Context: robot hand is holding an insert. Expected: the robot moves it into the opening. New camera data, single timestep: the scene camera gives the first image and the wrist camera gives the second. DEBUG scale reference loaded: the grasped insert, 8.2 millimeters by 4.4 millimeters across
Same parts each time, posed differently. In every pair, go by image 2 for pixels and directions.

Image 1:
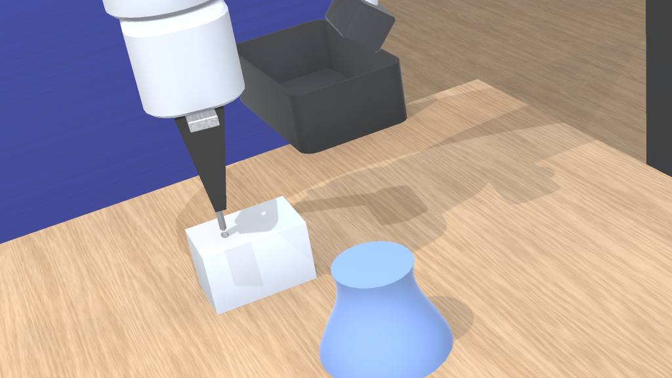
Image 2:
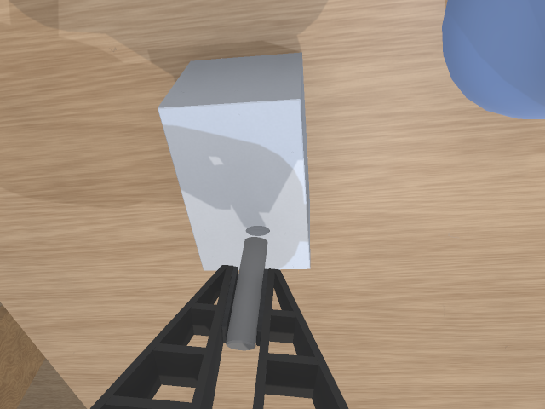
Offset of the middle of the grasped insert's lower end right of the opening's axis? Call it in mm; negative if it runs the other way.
0.0
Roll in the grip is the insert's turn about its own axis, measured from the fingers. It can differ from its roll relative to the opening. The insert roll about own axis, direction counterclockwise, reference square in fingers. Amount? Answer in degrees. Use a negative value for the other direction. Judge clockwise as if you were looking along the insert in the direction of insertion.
0
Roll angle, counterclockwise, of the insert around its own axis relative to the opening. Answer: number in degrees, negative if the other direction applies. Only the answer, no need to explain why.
-8
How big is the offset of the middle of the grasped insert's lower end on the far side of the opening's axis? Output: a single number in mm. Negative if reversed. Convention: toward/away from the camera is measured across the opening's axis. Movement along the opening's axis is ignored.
+0.1
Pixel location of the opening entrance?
(257, 230)
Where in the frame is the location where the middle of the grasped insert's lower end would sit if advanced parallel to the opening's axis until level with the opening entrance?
(257, 231)
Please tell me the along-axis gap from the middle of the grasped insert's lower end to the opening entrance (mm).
5.2 mm

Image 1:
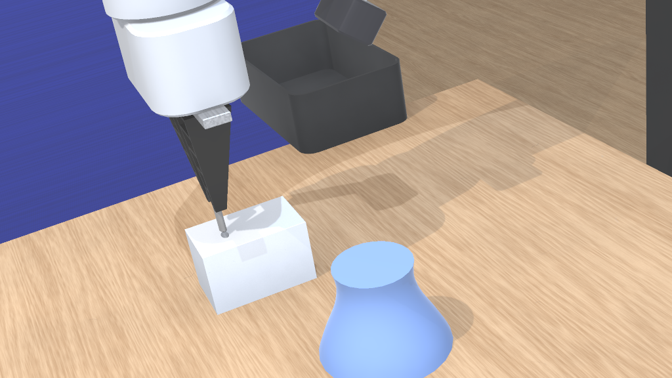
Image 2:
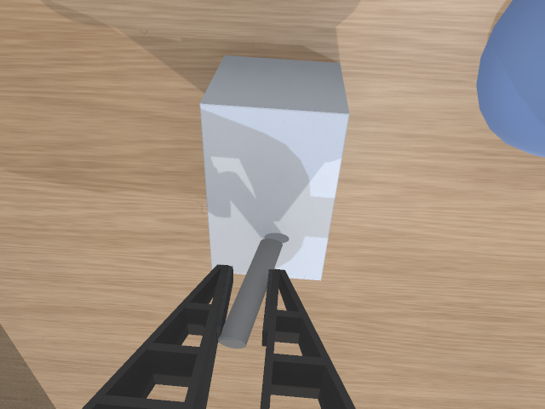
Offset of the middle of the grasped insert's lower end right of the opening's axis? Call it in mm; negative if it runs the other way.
-1.6
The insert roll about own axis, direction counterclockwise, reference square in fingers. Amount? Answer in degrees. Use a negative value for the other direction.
+7
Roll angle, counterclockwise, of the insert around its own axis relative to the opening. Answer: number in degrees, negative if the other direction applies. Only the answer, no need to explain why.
+7
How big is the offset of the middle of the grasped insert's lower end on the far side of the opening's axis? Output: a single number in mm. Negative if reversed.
+0.1
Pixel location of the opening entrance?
(276, 238)
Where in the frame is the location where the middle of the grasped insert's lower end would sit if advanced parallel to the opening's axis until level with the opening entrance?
(272, 238)
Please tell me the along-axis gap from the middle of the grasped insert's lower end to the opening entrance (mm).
2.3 mm

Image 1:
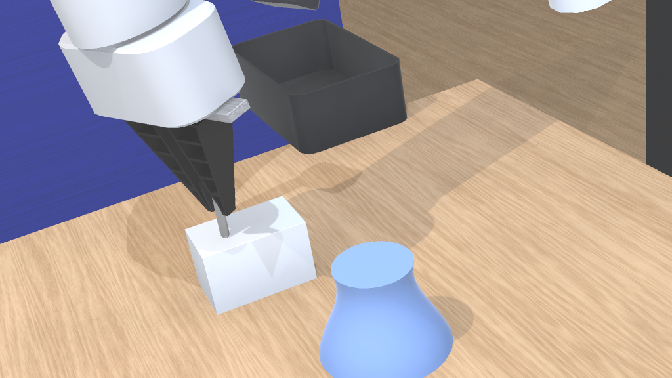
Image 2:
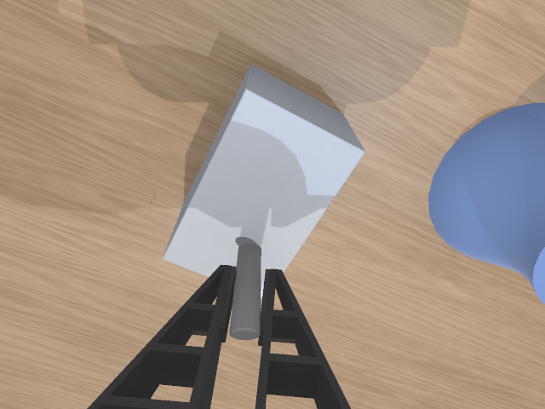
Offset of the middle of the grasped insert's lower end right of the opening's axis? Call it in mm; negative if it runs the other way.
+1.2
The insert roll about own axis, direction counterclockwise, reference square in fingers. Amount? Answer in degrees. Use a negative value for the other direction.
0
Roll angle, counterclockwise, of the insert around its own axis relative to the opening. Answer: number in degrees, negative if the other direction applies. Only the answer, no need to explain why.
+25
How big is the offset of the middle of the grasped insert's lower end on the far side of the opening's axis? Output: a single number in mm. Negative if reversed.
+0.7
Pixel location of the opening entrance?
(246, 243)
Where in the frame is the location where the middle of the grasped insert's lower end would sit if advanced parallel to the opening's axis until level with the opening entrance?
(249, 245)
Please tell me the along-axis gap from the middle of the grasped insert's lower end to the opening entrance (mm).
1.3 mm

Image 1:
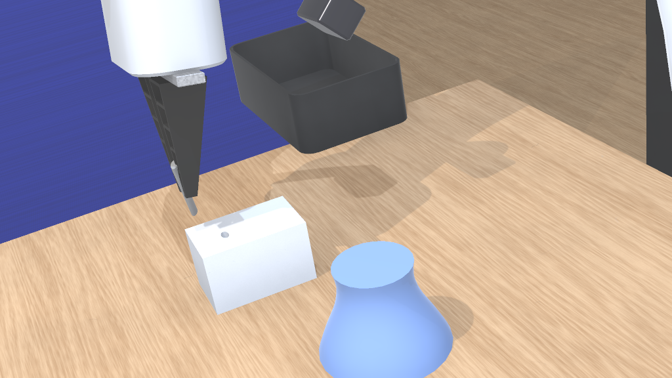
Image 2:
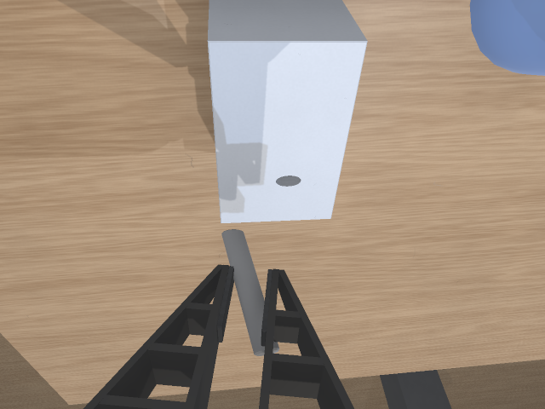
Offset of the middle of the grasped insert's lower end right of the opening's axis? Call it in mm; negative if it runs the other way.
-21.3
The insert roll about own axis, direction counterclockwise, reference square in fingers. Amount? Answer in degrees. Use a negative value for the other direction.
-24
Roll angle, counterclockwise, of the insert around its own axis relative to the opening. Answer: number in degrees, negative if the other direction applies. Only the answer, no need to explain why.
-21
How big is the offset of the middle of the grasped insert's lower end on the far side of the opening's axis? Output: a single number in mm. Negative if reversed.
+10.1
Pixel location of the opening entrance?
(288, 181)
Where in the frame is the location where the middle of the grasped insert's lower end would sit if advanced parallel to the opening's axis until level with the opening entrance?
(231, 207)
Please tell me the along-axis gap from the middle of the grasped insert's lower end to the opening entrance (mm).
12.0 mm
